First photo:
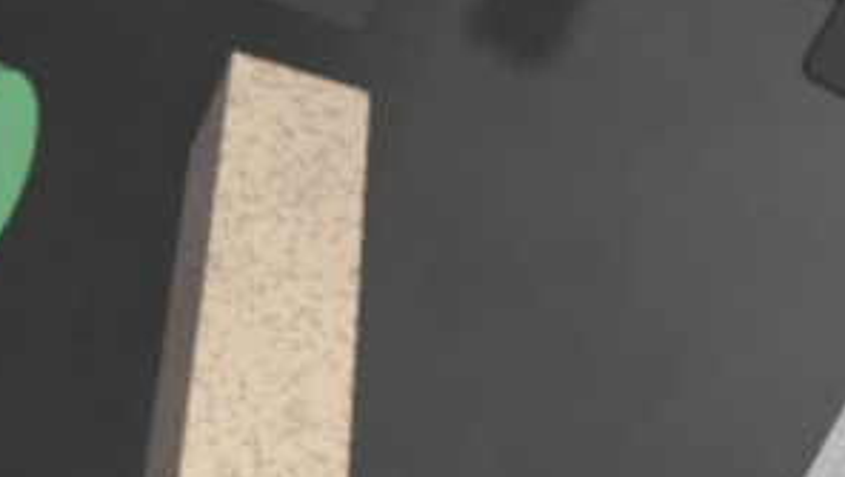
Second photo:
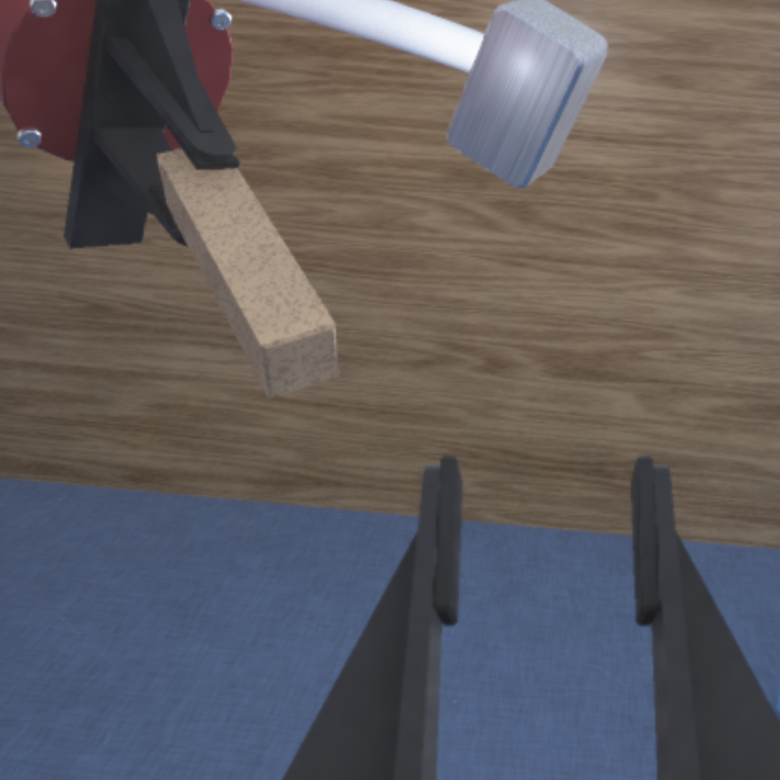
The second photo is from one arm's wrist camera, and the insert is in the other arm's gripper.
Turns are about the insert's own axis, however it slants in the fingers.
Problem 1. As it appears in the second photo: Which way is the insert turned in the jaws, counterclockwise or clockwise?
Counterclockwise
